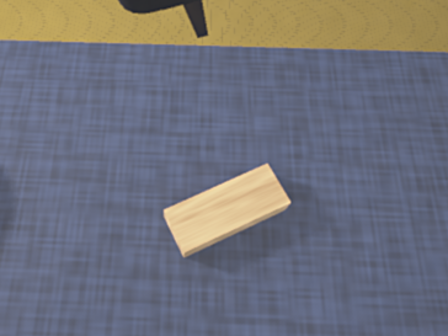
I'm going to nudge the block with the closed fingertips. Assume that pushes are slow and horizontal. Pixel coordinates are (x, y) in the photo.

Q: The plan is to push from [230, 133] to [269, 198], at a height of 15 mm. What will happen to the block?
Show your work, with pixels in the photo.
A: In the photo, it goes mostly down.
The center of mass is at [226, 210].
The push's line passes right of the center of mass.
Pushing down, right of the center of mass, turns it clockwise.
Answer: It slides, and turns clockwise by about 30° (seen from above).
